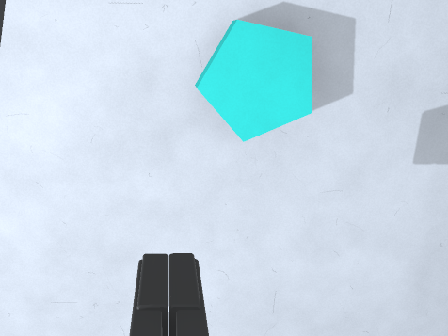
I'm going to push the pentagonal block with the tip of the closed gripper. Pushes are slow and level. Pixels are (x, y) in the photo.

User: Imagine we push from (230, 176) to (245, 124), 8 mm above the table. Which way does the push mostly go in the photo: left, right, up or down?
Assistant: up

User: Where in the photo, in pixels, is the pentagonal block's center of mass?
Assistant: (257, 80)

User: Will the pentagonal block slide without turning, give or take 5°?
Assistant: Yes
